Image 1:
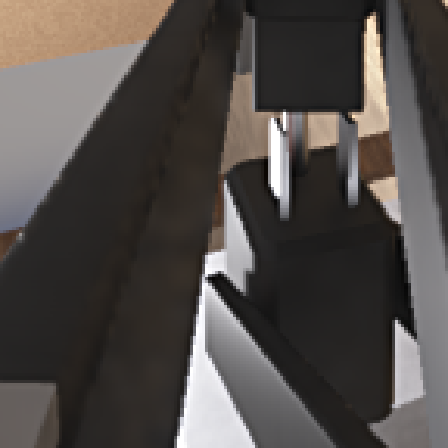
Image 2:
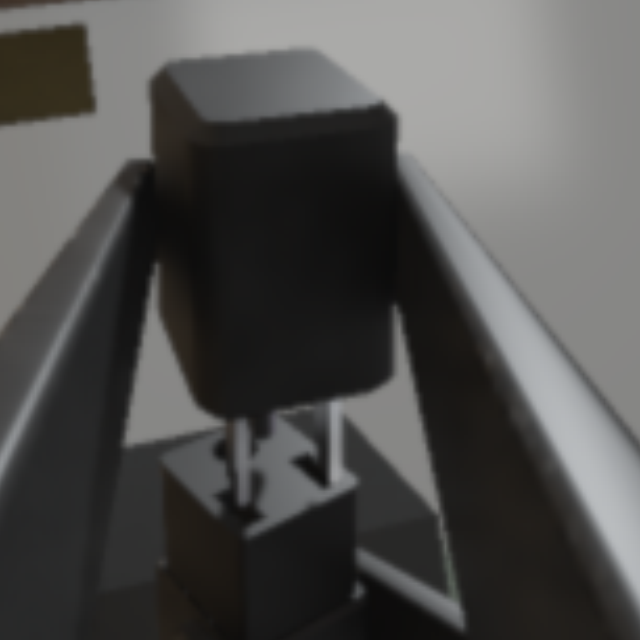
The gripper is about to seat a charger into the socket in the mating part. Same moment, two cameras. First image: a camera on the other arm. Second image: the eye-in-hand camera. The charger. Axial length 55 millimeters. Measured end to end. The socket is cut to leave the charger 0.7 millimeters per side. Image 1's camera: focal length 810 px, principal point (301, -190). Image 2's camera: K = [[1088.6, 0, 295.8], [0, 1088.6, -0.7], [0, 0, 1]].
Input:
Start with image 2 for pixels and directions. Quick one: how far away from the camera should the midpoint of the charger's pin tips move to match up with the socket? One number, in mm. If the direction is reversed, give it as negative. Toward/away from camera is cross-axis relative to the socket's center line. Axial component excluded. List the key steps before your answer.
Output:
Image 2: tip at (271, 457), socket at (257, 469)
Image 1: tip at (305, 106), socket at (308, 83)
Let g be the gap along the axis, d the offset away from image 2's camera, and s the offset to the right in image 2
s ≈ 2.1 mm
In image 2 it looks 1.4 mm out along the axis: 0.82 g + 0.57 d = 1.4
In image 1 it looks 4.0 mm out along the axis: 0.9 g - 0.37 d + 0.25 s = 4.0
Solving: g = 3.1 mm, d = -1.9 mm
Answer: 1.9
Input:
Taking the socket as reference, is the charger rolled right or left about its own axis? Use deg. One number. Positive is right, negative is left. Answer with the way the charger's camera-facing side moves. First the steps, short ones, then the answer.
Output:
Across its tip, its midline runs from (222, 468) to (320, 447)
Matched to the socket, that would run from (228, 477) to (312, 438)
So it's rolled about 18° left
Answer: -18
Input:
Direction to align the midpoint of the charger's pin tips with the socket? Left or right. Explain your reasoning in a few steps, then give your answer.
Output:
Tip at (271, 457), socket at (257, 469)
Gap along the axis ≈ 3.1 mm
Pushed straight in, it lands at (272, 477)
Its miss has a component of 14.8 px right
Scale that way ≈ 7.15 px/mm
Offset = 14.8 / 7.15 = 2.1 mm
Answer: left
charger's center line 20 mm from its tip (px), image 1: (305, 208)
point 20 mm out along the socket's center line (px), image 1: (307, 182)
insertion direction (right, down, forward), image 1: [0.01, -0.99, -0.14]
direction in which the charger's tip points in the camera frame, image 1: [0.00, -0.99, -0.11]
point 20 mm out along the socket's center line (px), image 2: (254, 338)
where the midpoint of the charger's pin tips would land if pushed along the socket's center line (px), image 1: (305, 90)
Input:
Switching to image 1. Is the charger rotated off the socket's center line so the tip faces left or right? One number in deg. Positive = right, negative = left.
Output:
-1
